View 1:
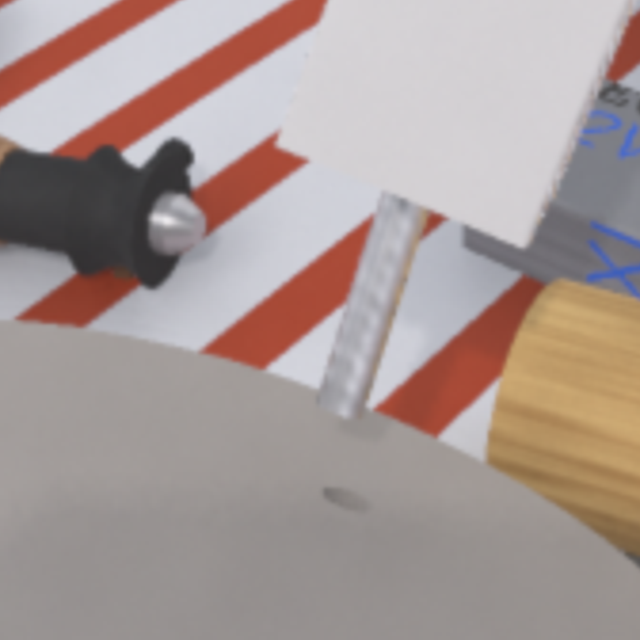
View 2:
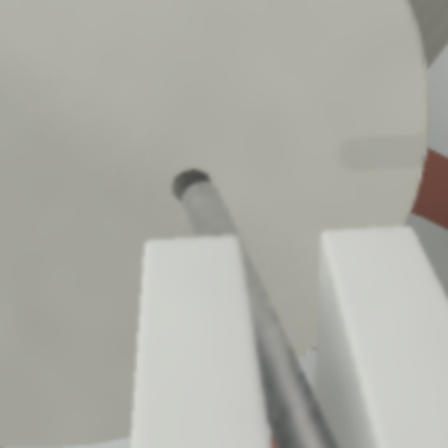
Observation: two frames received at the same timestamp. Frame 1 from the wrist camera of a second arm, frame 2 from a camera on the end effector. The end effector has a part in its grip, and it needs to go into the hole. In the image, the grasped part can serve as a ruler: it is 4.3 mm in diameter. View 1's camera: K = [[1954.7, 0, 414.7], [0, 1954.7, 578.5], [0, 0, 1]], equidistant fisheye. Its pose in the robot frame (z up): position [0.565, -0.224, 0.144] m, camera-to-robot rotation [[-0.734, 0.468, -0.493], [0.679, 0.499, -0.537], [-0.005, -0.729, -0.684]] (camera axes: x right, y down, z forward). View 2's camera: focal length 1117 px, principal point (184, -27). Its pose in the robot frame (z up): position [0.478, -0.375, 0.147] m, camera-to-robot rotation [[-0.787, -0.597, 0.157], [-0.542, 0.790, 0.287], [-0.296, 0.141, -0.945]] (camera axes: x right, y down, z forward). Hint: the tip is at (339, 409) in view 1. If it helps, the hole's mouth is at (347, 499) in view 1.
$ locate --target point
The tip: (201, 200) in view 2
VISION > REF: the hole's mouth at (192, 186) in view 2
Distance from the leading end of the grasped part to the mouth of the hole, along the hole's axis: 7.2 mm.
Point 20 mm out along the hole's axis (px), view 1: (426, 288)
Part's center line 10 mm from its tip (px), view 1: (374, 299)
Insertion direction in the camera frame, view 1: [-0.34, 0.86, 0.37]
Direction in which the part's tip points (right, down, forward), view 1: [-0.30, 0.91, 0.27]
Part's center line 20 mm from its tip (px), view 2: (253, 321)
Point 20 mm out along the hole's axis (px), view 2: (216, 308)
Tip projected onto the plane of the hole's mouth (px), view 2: (193, 161)
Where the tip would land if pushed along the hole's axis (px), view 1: (311, 484)

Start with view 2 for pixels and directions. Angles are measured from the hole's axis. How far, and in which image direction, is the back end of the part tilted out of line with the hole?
7° to the right

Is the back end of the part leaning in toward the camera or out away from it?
toward

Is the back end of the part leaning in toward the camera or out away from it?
toward

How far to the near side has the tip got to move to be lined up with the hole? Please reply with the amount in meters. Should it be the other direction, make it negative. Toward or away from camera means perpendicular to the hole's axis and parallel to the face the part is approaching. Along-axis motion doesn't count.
-0.0033

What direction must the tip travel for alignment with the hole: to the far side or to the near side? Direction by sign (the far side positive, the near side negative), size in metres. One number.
0.0033

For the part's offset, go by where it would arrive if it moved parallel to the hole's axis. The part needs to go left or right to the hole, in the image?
Left

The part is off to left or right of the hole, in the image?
Right

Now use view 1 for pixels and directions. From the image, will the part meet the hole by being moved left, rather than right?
No

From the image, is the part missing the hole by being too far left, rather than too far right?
Yes
